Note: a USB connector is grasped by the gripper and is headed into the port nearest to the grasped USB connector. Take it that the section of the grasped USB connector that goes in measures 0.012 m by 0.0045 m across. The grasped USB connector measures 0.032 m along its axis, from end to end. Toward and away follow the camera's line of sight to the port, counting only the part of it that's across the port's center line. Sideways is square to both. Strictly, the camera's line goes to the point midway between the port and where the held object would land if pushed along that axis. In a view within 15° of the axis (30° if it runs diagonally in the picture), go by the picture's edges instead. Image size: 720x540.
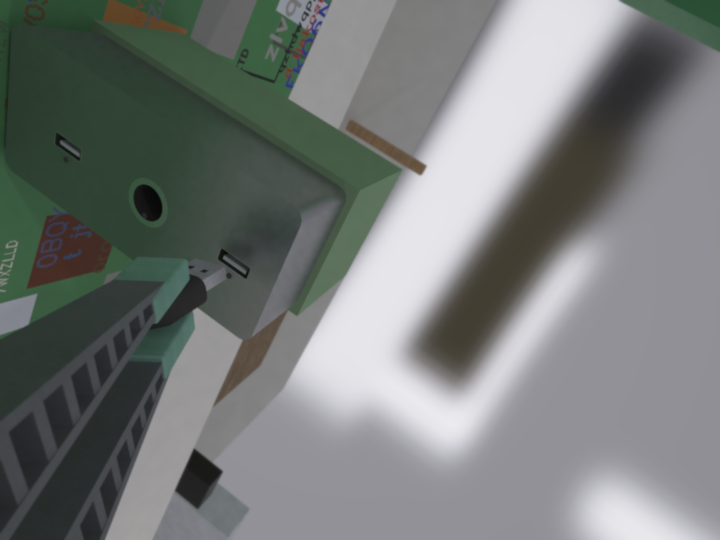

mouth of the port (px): (233, 263)
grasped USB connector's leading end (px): (210, 268)
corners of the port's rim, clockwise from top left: (221, 247), (250, 268), (246, 279), (217, 259)
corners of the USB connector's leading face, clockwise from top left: (195, 258), (225, 266), (226, 279), (196, 270)
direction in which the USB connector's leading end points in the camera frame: [0.41, -0.39, 0.82]
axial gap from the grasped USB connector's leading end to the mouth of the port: 8 mm
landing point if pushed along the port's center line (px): (226, 260)
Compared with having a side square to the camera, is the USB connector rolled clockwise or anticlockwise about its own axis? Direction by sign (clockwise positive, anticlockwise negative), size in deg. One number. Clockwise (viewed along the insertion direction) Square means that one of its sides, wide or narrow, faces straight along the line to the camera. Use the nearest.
35
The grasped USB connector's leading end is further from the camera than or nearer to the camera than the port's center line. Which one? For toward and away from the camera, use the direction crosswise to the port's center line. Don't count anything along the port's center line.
further
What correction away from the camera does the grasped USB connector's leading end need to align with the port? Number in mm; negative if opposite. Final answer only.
-2
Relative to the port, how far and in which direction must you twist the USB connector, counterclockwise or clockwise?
Twist it 23° clockwise.
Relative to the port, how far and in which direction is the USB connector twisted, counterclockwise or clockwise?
It's twisted 23° counterclockwise.
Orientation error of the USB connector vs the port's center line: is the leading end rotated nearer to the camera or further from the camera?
nearer
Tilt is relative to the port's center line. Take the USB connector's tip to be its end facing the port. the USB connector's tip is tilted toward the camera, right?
yes
